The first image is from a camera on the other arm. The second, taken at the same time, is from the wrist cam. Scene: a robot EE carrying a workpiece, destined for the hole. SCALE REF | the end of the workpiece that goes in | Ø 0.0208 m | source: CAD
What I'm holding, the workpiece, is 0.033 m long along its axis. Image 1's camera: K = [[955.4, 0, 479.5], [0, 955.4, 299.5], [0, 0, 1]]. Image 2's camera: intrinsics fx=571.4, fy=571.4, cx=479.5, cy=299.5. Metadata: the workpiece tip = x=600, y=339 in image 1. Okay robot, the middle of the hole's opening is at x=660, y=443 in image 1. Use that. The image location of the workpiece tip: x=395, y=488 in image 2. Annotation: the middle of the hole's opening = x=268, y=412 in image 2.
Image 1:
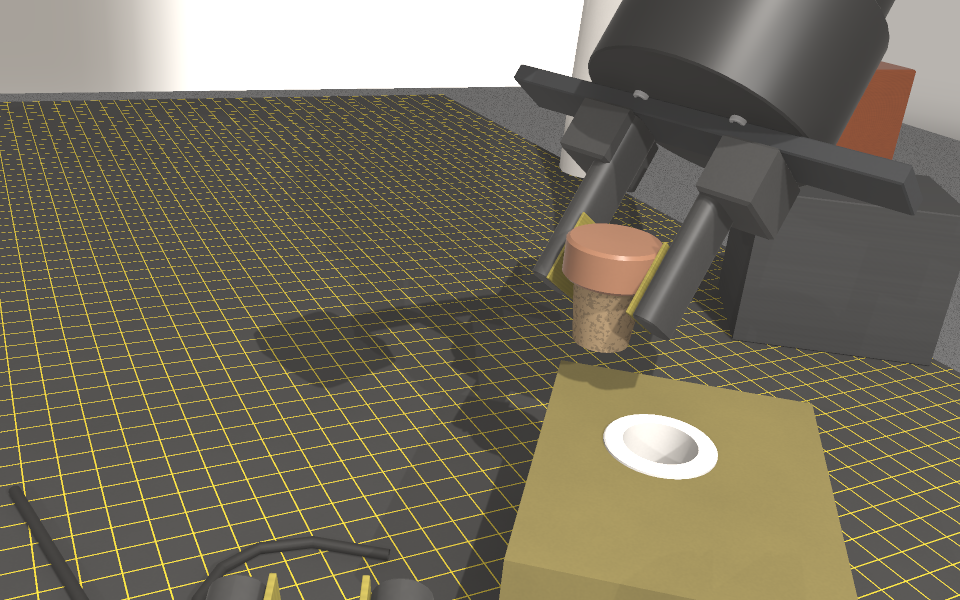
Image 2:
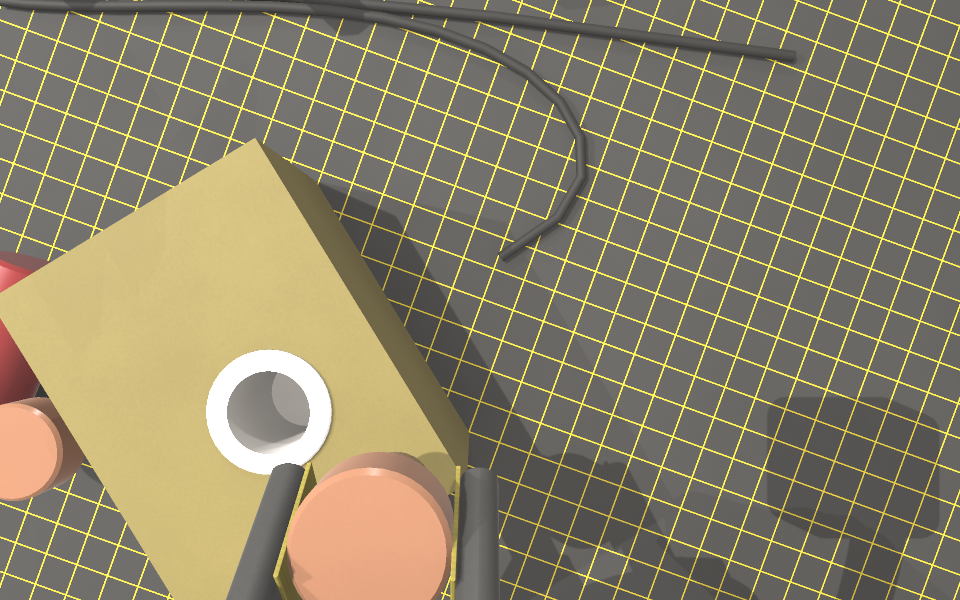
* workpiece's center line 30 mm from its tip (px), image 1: x=614, y=248
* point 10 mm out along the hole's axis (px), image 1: x=666, y=412
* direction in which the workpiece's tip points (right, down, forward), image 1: [-0.09, 0.91, 0.40]
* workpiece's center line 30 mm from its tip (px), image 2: x=371, y=545
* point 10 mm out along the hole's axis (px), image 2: x=252, y=421
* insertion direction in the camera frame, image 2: [0.00, -0.01, 1.00]
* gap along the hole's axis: 14.0 mm
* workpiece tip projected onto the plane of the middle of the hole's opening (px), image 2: x=403, y=470
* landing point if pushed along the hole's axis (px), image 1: x=594, y=379

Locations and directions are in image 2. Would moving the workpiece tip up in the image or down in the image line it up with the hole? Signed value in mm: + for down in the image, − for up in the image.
-14.8

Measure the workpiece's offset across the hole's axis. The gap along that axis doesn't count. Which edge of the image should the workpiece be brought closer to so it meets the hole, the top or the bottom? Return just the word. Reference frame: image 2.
top

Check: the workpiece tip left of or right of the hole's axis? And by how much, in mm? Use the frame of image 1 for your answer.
left, 22.3 mm
